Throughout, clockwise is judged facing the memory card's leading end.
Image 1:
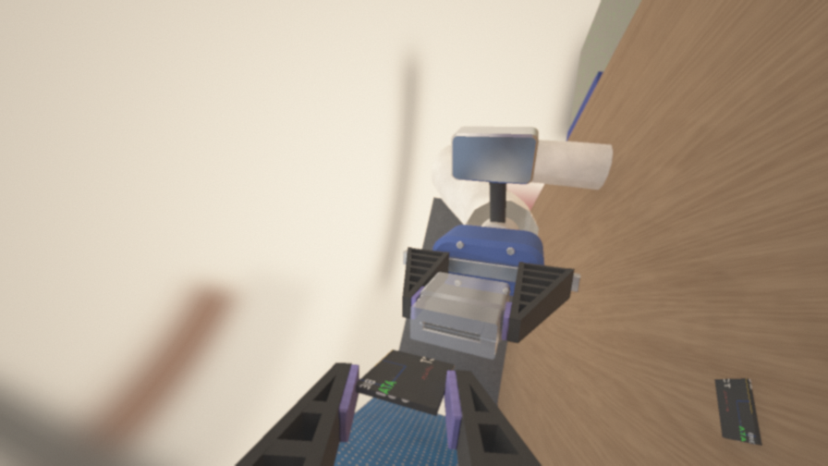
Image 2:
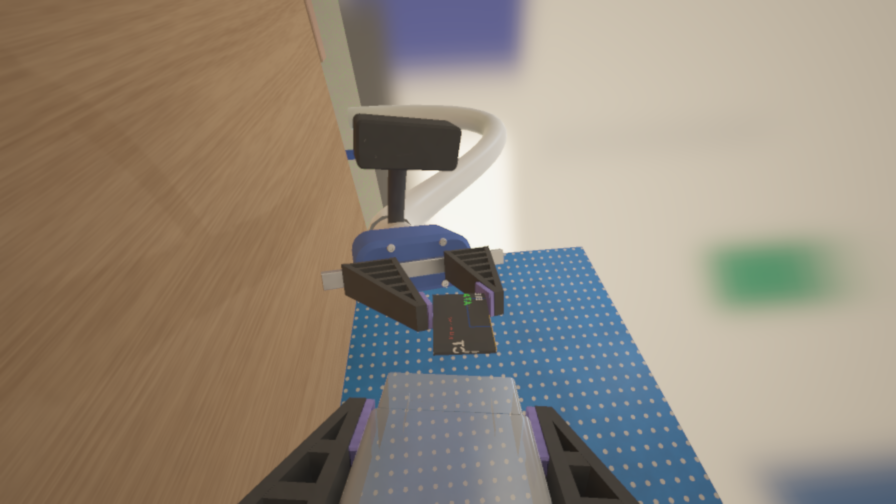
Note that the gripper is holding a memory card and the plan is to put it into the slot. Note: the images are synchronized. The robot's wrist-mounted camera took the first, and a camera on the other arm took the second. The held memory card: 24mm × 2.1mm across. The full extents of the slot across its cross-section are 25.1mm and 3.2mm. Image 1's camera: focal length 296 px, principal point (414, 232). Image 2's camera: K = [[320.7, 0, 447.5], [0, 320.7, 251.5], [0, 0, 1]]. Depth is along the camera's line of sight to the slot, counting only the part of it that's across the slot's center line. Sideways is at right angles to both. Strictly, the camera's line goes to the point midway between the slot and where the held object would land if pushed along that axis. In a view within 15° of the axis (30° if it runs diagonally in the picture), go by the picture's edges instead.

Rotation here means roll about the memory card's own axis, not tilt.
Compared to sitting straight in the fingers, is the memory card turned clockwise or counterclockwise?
counterclockwise
